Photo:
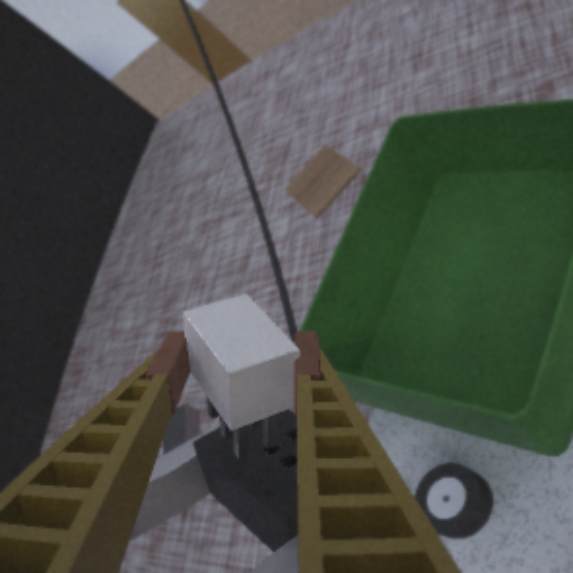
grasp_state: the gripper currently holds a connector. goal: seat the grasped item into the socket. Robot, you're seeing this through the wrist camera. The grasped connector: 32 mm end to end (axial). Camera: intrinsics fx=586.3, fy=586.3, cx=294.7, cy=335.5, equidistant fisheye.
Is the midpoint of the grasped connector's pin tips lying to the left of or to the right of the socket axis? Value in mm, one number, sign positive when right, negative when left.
-13.9
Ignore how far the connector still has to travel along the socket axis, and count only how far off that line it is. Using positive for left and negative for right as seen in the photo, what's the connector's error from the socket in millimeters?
+13.9 mm
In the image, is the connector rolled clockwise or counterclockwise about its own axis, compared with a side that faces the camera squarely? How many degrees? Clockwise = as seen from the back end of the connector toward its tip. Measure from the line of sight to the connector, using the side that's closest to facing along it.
counterclockwise, 26 degrees
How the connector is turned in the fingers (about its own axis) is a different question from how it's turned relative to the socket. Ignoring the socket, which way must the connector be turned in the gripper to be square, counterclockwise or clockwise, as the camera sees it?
It must be turned clockwise in the gripper.
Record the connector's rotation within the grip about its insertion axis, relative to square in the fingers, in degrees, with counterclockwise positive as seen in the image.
+31°
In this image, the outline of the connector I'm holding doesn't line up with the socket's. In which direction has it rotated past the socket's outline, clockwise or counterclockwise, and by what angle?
Clockwise, 7°.
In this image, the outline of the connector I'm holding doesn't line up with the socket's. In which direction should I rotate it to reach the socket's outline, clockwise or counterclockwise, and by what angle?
Counterclockwise, 7°.
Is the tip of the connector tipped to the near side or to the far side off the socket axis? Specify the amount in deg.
far side, 11 degrees
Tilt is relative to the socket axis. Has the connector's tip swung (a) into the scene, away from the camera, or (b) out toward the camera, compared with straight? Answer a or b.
a
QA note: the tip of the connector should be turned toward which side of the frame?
Right
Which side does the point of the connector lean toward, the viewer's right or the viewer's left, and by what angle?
The viewer's left, 10°
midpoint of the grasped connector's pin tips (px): (240, 429)
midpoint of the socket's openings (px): (301, 452)
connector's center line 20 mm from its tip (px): (239, 370)
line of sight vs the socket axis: 51 degrees
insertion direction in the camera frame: [0.17, 0.87, 0.46]
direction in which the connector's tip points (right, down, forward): [-0.04, 0.80, 0.60]
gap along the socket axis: 10.5 mm
